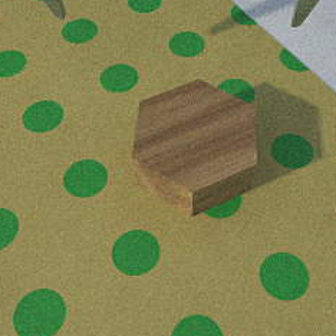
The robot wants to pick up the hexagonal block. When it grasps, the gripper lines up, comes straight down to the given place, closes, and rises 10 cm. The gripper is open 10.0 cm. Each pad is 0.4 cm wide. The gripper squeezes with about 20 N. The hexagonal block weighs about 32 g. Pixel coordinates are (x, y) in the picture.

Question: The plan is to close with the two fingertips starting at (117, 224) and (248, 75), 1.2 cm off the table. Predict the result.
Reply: It's held firmly, and lifts cleanly.
